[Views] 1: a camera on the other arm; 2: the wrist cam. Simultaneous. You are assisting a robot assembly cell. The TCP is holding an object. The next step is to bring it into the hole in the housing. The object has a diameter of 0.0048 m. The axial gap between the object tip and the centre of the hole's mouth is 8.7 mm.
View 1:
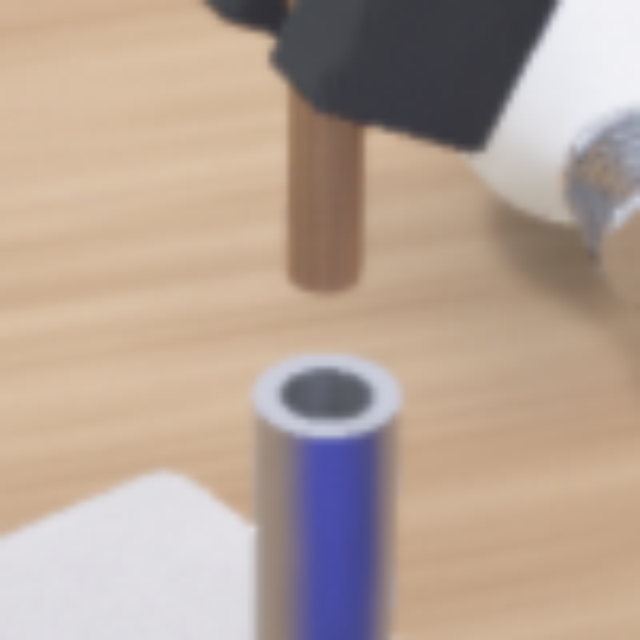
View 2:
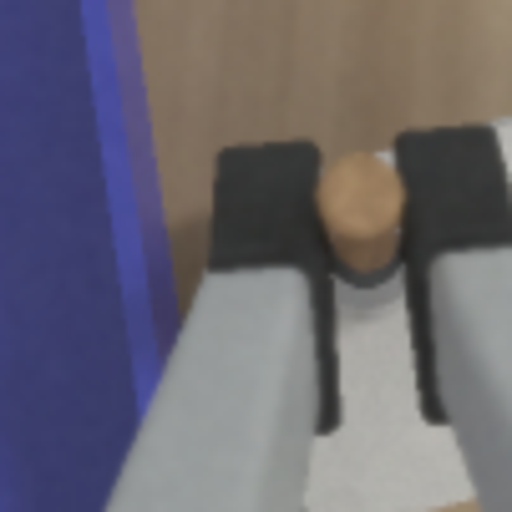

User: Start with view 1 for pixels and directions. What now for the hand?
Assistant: It's lined up and straight, so slide it straight in.
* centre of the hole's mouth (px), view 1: (326, 394)
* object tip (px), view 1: (324, 279)
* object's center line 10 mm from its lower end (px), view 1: (326, 141)
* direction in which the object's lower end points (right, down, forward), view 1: [0.00, 0.85, 0.52]
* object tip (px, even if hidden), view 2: (365, 238)
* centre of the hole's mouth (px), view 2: (364, 249)
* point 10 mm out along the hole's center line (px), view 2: (364, 241)
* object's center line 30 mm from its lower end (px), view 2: (361, 206)
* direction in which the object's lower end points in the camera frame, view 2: [0.07, 0.14, 0.99]
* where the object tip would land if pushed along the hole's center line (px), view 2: (365, 246)
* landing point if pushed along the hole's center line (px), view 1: (322, 395)
